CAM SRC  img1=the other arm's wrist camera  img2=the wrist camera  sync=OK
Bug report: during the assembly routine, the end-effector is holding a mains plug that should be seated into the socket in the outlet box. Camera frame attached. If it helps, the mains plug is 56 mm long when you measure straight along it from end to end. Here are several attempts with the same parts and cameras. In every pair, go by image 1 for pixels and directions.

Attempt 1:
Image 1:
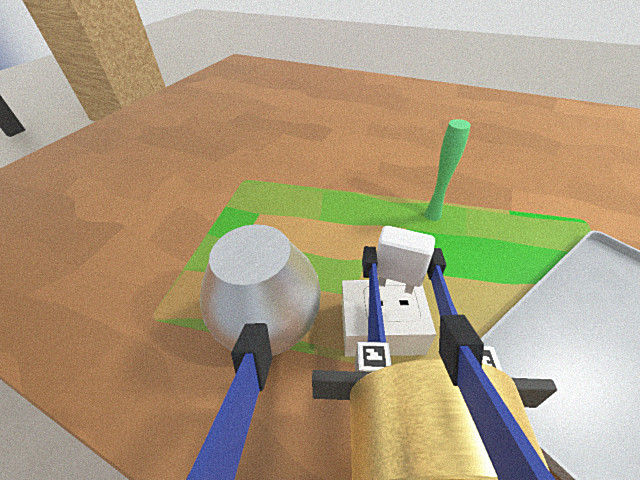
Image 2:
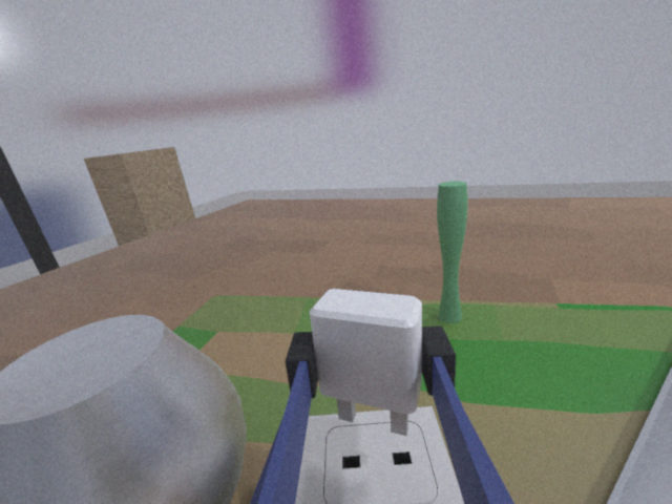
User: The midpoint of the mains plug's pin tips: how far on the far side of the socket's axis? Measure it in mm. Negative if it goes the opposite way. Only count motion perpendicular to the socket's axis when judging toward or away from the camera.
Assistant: -0.3

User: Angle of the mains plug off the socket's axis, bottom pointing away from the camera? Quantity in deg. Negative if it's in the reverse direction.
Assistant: -3

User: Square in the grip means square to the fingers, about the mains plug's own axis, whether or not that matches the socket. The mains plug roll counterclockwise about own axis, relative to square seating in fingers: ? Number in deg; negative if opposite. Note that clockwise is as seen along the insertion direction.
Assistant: -18

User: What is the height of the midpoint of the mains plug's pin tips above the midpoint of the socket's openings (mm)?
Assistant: 22.1 mm

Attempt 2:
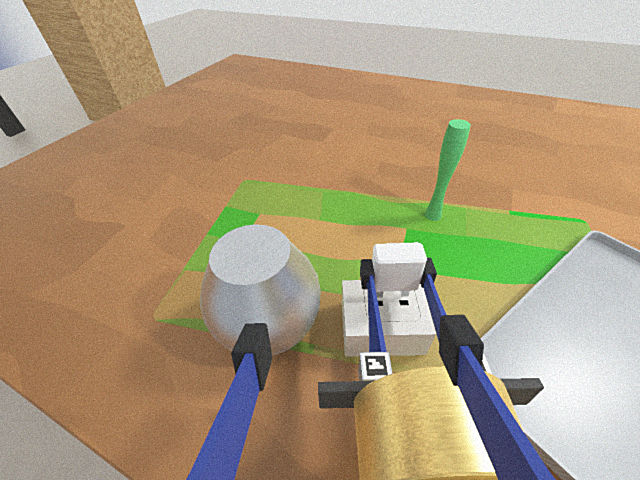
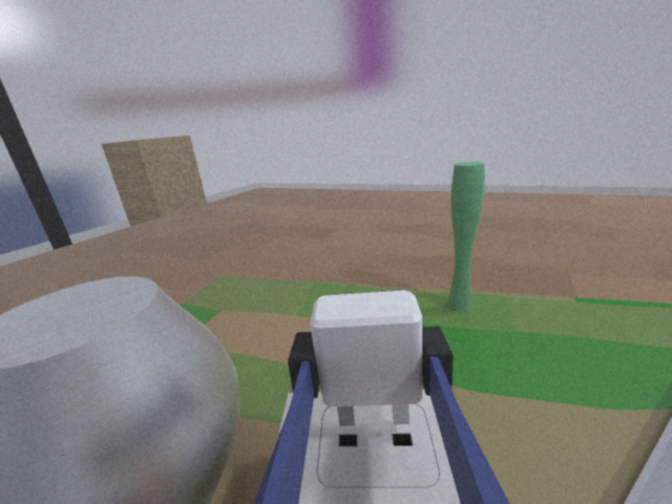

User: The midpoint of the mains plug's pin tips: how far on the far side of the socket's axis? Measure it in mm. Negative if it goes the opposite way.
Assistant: 3.6

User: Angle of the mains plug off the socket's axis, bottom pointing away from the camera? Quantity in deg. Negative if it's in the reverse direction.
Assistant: -1

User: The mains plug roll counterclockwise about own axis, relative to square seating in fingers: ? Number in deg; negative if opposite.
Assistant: 0

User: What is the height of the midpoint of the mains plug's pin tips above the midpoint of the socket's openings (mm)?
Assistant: 5.6 mm

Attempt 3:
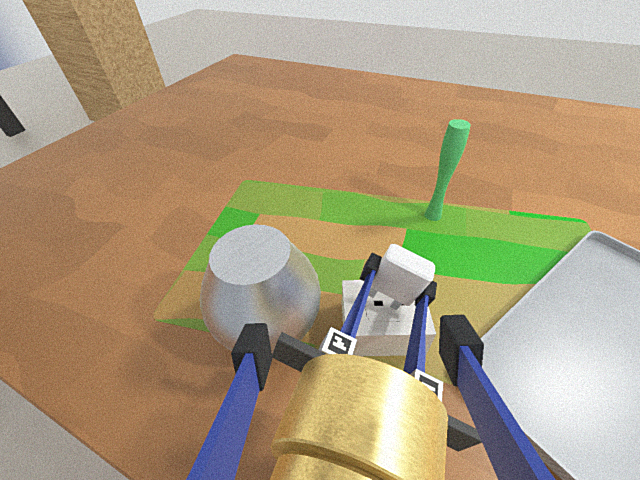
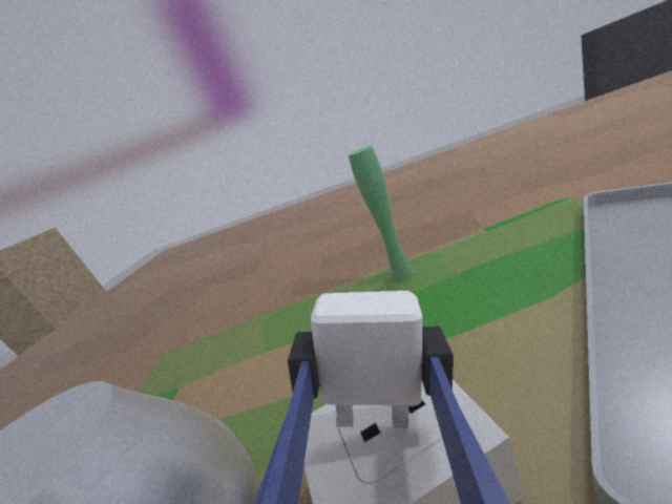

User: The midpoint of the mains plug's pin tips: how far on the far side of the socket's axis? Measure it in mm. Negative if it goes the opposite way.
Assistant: -3.3

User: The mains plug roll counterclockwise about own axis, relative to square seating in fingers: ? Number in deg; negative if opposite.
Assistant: -2

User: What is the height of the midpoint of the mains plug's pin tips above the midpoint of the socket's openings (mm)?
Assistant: 4.0 mm

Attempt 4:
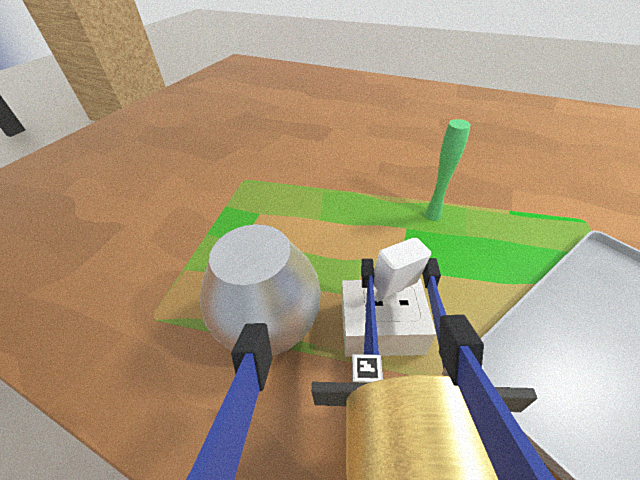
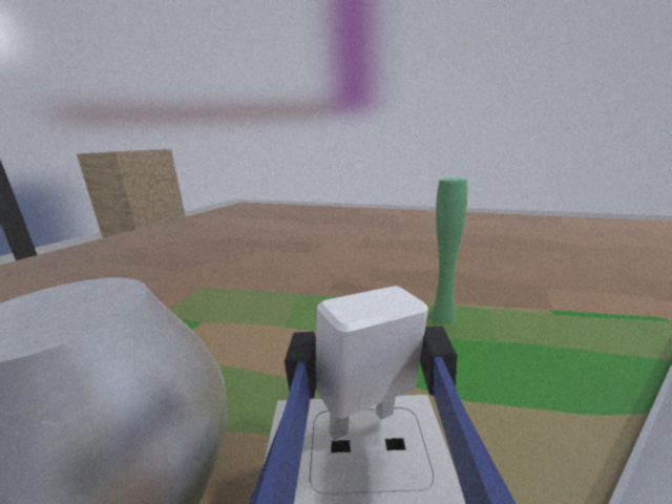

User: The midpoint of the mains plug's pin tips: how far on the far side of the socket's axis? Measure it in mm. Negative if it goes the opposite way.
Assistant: 3.4

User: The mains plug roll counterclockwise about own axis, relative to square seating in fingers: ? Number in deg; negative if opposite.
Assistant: 31

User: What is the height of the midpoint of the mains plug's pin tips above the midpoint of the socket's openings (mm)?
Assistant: 6.6 mm
